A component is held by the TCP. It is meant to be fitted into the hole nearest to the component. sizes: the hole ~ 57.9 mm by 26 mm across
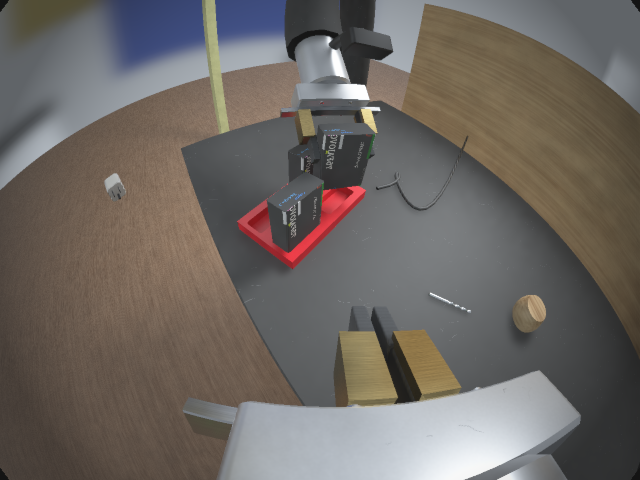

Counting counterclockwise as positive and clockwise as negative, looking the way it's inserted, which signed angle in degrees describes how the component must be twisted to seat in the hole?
34.6°

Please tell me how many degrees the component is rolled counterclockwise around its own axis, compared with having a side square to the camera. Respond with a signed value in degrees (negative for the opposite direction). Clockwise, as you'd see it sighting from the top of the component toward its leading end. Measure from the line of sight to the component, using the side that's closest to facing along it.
27.9

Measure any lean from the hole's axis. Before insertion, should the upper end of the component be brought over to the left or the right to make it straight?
left

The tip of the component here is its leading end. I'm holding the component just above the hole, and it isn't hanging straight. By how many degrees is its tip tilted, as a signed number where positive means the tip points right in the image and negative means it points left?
-2.8°

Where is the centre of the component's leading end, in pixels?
[336, 181]

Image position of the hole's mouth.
[334, 198]

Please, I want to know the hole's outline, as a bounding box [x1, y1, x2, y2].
[312, 183, 354, 214]

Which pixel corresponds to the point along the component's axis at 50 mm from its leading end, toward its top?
[343, 147]

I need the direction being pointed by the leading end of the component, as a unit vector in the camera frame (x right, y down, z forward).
[-0.10, 0.59, 0.80]

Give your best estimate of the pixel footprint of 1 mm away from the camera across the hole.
0.5

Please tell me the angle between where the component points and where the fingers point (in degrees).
55.0°

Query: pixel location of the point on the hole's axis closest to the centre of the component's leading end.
[336, 181]

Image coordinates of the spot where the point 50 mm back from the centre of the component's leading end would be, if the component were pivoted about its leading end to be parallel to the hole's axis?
[341, 146]

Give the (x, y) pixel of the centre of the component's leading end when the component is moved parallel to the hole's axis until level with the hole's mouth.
[334, 198]
